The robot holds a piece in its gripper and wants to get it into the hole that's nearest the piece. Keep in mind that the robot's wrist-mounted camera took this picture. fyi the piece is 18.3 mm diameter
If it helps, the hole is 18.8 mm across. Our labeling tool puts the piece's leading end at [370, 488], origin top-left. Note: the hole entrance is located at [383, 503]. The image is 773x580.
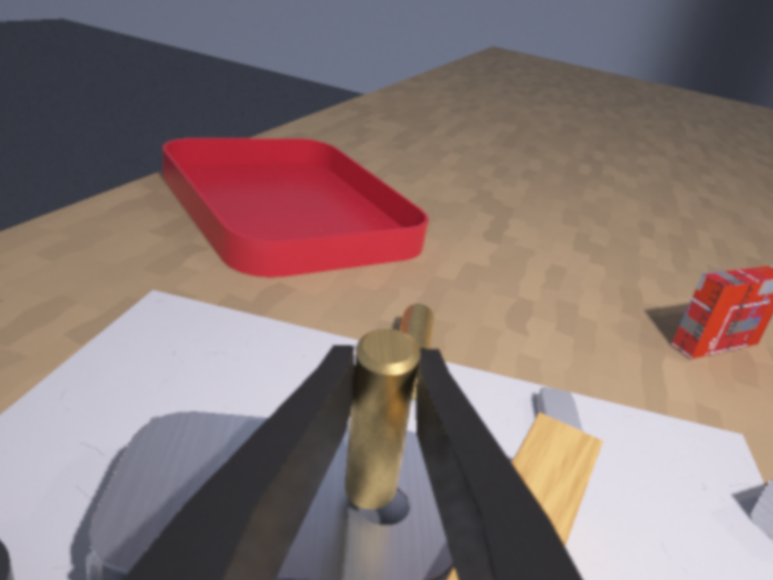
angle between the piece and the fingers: 64.3 deg
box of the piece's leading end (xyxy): [349, 471, 390, 507]

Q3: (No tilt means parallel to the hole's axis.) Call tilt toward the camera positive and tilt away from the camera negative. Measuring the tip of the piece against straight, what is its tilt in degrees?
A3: -10.4°

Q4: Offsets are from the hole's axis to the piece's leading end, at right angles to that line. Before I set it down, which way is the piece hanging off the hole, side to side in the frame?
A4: Left
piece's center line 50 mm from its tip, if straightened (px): [392, 373]

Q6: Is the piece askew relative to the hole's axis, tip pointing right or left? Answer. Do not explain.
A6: right

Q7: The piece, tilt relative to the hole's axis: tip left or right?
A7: right
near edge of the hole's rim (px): [379, 525]
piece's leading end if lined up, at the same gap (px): [385, 496]
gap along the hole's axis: 3.6 mm
